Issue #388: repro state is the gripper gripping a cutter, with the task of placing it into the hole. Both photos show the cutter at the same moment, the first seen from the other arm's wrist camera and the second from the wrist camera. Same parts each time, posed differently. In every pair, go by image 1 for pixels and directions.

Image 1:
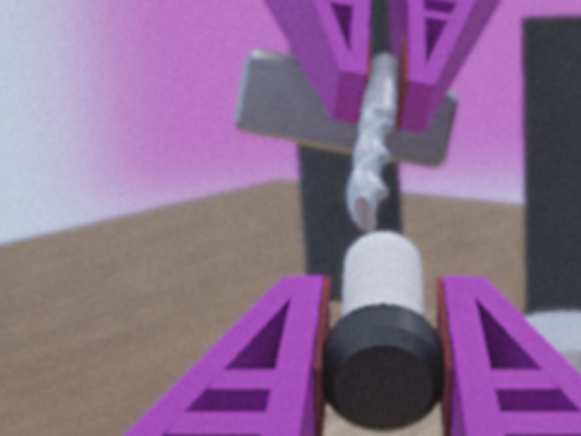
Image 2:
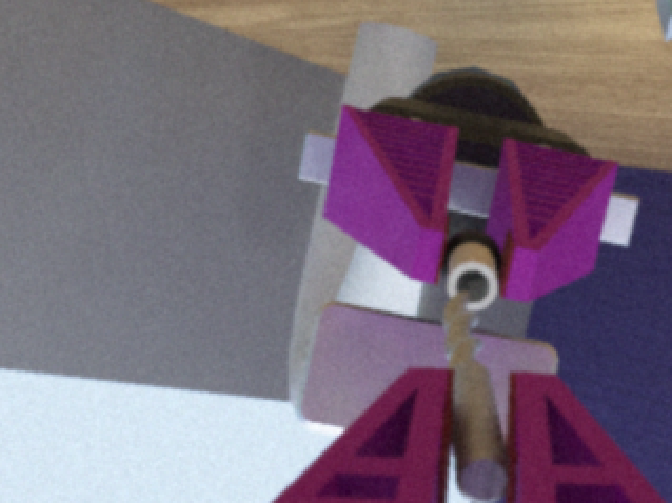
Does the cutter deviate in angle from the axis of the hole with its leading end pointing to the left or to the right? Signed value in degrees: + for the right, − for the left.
-2
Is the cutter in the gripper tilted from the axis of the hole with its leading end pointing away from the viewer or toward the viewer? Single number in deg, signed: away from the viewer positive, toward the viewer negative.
0
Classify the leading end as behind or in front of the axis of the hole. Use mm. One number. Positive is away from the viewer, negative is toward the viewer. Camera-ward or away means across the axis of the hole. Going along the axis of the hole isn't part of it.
-0.5
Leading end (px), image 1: [365, 215]
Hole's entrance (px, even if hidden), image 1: [383, 267]
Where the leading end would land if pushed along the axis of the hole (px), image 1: [363, 262]

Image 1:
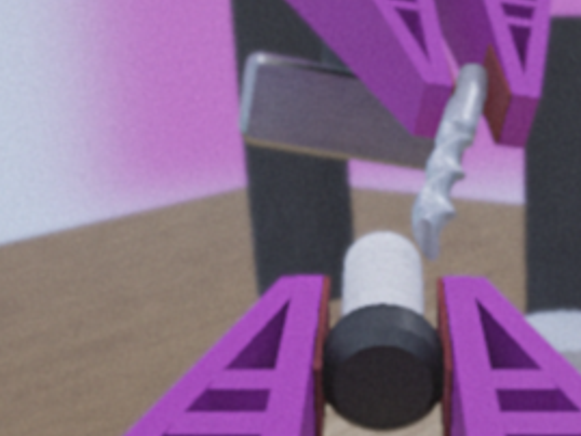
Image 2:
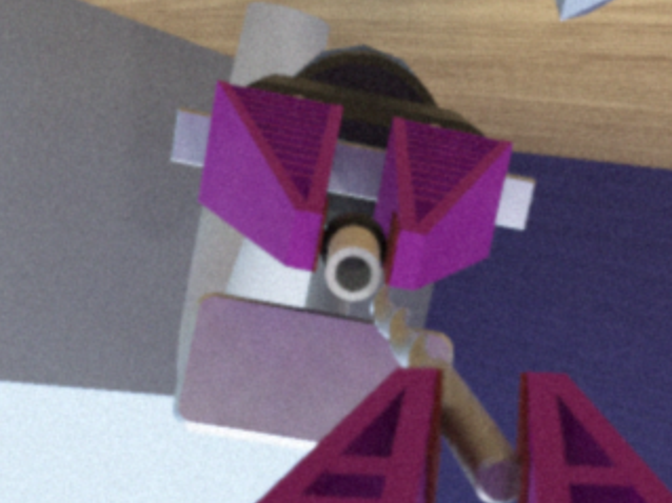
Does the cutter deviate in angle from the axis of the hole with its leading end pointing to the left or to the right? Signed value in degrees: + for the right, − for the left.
-9
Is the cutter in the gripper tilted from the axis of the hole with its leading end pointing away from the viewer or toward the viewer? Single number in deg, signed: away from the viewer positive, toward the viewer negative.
-1
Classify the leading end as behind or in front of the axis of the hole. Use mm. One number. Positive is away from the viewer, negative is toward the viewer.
-2.8
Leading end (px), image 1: [427, 239]
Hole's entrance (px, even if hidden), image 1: [383, 267]
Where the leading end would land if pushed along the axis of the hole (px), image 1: [427, 241]

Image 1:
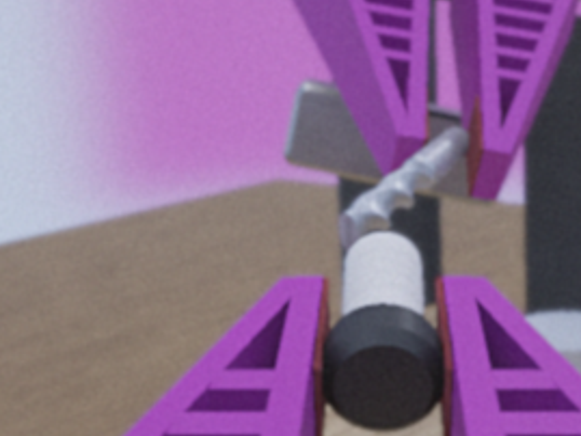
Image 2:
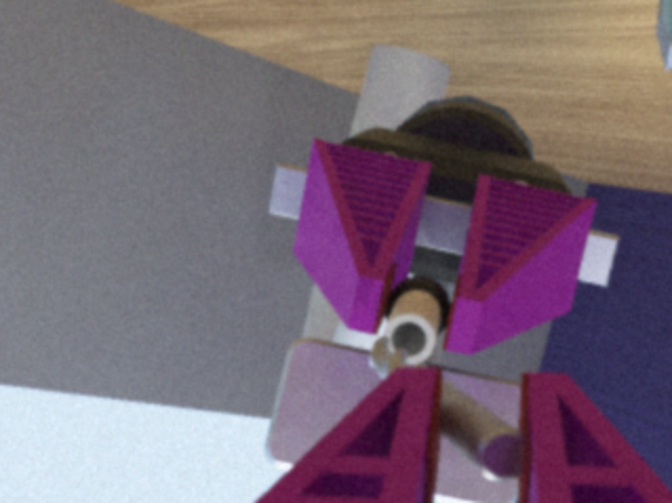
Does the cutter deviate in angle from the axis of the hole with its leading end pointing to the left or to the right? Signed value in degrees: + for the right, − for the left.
-15
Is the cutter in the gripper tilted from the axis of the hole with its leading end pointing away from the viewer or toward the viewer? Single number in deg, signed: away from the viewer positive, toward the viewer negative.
-10
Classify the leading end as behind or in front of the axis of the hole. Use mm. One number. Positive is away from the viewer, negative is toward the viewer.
-1.1
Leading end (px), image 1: [349, 235]
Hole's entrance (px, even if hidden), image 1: [383, 267]
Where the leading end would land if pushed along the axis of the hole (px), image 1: [347, 256]

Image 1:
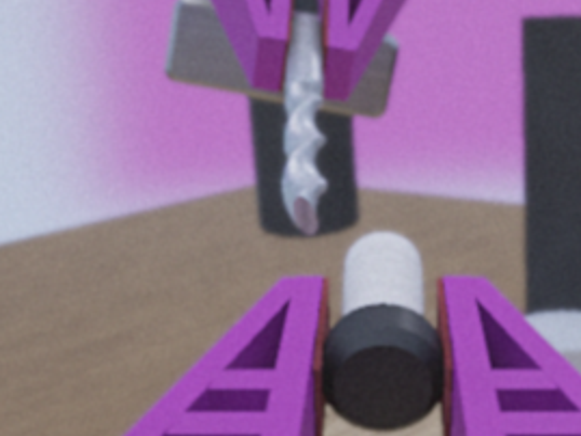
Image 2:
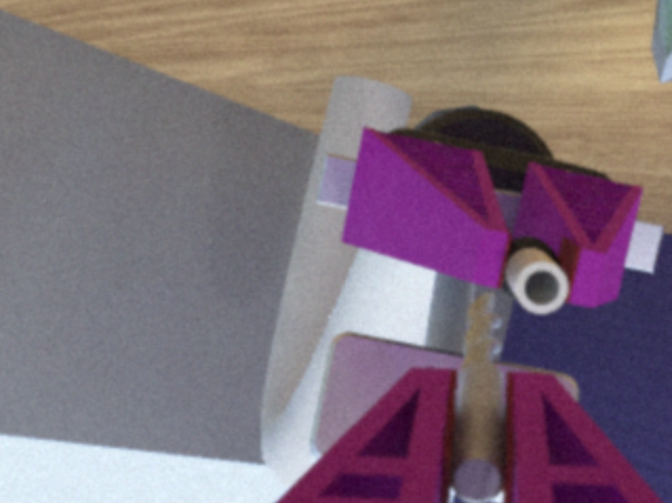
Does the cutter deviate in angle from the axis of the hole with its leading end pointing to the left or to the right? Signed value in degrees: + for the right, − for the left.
4
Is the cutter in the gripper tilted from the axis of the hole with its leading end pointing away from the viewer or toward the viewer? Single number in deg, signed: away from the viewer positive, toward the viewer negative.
4
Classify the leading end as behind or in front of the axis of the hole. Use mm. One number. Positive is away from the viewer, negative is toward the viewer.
-3.2
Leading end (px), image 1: [305, 215]
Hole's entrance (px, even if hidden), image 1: [383, 267]
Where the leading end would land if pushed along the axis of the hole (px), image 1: [302, 233]

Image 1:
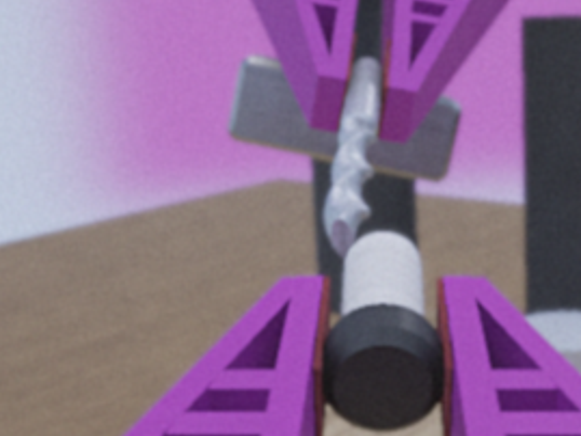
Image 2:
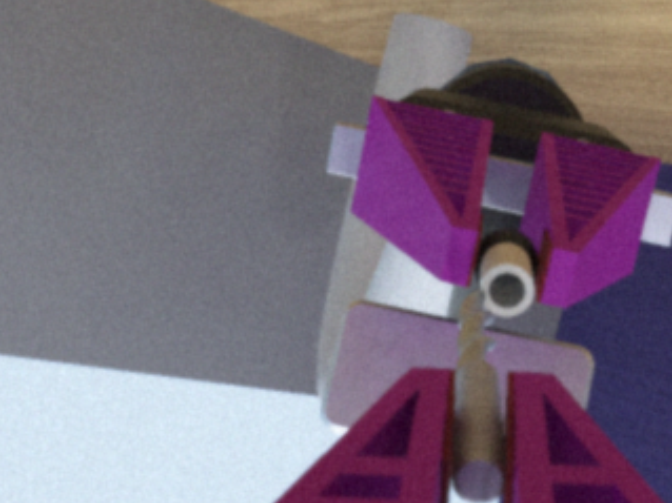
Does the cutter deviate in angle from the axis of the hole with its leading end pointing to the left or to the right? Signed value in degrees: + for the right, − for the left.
-1
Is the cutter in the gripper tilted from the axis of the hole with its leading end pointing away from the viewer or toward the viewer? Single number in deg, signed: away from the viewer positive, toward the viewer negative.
0
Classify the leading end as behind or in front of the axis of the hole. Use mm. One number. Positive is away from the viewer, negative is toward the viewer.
-2.7
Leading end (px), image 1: [343, 239]
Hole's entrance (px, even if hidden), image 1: [383, 267]
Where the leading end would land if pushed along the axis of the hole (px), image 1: [343, 242]

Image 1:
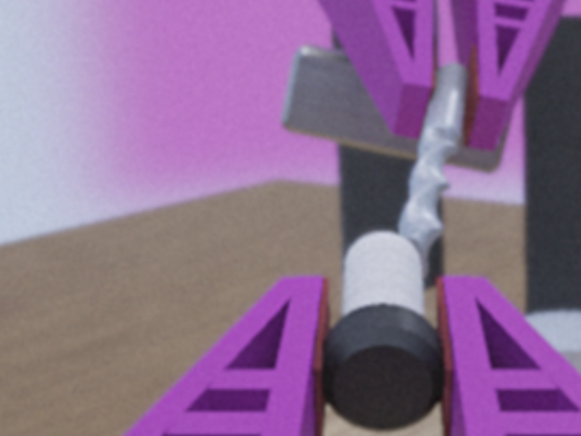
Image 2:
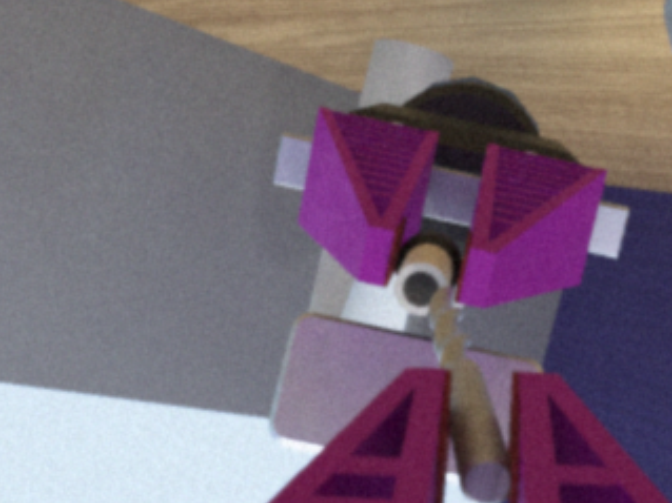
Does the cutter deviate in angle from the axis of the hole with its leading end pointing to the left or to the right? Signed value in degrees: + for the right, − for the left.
-7
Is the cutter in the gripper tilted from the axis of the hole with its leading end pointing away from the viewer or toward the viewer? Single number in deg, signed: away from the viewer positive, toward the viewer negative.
1
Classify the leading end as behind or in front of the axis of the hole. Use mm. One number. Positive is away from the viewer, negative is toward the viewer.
-0.8
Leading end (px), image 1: [415, 258]
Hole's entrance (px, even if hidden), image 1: [383, 267]
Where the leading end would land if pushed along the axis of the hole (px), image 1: [415, 259]
